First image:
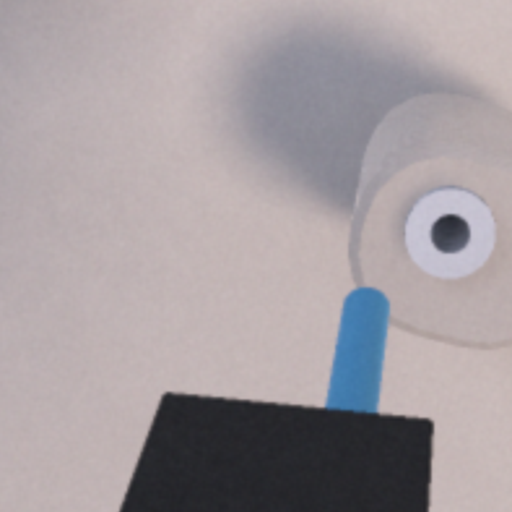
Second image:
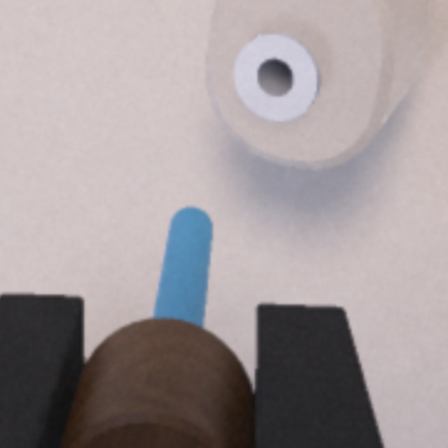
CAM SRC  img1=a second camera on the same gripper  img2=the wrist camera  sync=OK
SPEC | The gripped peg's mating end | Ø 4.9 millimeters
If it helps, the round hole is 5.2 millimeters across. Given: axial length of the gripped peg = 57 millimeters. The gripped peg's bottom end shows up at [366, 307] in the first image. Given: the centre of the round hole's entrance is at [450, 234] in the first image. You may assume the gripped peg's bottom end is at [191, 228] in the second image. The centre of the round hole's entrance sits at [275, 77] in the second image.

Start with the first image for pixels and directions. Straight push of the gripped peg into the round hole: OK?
Not yet. Tilt the gripped peg's tail end 2° right and 15° to the near side, pivoting on its tip. Move the gripped peg 9 mm right and 2 mm to the far side. Then guide it straight in.
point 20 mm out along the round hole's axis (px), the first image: [454, 282]
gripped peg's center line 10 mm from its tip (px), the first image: [357, 366]
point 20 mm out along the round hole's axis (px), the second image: [233, 112]
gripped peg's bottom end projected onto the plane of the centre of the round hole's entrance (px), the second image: [270, 148]
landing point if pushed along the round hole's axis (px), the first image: [376, 220]
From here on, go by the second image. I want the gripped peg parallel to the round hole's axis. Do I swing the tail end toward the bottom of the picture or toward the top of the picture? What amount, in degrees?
1° up
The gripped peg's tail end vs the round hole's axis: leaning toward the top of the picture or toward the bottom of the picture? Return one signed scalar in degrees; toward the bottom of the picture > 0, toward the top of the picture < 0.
1
